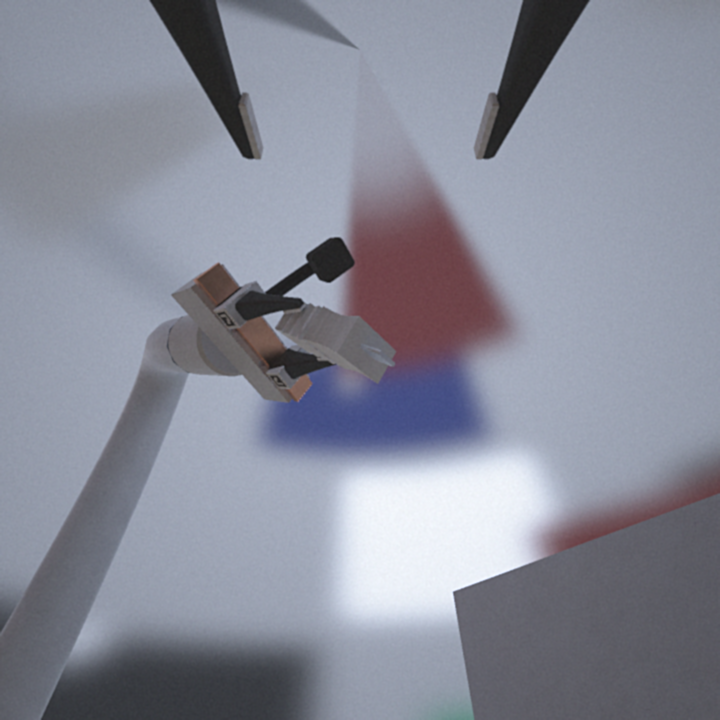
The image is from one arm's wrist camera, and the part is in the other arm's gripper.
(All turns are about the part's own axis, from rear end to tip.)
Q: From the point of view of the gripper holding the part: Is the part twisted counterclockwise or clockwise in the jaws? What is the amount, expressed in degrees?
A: 19° clockwise
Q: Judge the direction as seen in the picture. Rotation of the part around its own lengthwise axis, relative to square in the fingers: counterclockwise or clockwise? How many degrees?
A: 19° counterclockwise
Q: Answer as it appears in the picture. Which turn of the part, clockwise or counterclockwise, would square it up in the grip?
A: Clockwise
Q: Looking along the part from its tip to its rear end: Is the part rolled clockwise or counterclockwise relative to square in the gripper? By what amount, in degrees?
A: 19° counterclockwise
